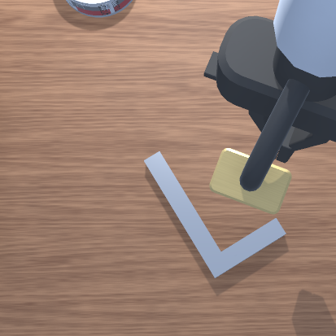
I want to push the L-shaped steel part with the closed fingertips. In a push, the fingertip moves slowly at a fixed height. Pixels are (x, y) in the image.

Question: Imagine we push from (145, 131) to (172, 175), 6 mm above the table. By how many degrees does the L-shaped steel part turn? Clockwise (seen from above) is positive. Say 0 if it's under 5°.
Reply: 0
